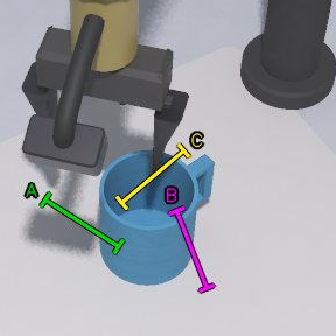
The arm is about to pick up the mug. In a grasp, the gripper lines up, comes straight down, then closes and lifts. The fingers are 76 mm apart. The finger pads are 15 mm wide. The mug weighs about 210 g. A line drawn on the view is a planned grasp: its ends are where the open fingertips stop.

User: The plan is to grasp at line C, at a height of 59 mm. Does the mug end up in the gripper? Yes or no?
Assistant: Yes
